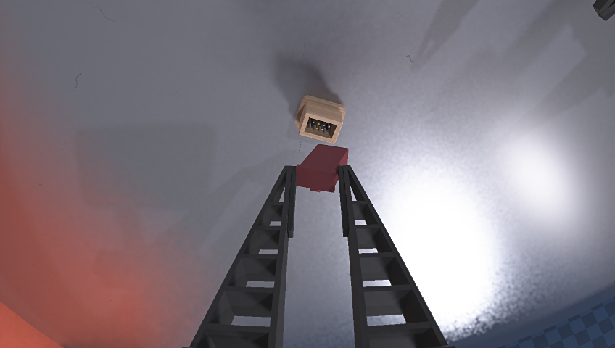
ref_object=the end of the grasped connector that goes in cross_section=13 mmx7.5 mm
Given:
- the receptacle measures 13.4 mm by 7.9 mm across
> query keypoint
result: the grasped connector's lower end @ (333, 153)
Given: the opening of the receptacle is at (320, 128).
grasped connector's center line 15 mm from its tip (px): (321, 169)
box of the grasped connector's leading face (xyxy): [318, 143, 348, 164]
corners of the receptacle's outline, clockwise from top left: (309, 117), (337, 125), (331, 139), (304, 131)
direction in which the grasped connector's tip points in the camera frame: [0.35, -0.44, 0.83]
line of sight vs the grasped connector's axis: 29°
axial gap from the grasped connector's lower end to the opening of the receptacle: 19.1 mm
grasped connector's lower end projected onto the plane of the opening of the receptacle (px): (331, 130)
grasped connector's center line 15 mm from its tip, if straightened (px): (335, 175)

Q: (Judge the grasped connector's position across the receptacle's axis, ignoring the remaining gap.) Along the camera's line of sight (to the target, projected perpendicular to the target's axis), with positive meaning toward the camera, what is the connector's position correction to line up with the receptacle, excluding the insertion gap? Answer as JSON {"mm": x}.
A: {"mm": 1.6}

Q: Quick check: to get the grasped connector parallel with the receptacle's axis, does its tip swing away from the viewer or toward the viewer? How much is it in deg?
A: toward, 11°

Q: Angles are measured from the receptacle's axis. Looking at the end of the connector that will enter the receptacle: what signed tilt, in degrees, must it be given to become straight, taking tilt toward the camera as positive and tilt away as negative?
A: 11°

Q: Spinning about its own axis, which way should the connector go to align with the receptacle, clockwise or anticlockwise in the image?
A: It should go clockwise.

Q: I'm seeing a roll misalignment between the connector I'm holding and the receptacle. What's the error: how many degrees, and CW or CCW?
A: 18° CCW

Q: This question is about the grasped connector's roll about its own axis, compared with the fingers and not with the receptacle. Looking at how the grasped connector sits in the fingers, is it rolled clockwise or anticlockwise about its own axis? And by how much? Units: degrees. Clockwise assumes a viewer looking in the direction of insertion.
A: clockwise, 2°

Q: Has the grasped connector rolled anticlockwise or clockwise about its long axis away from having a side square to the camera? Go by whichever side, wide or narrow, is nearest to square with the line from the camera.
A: anticlockwise
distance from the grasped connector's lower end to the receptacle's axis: 5.0 mm
